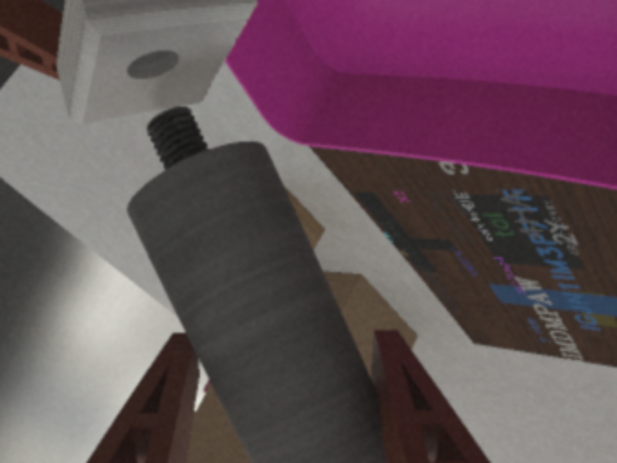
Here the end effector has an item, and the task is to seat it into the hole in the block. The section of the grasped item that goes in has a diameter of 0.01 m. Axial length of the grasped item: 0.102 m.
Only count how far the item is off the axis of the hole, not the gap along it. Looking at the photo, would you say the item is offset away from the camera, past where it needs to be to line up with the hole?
Yes
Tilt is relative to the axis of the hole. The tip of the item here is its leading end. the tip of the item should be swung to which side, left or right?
right
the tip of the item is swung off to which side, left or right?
left
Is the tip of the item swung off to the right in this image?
No.
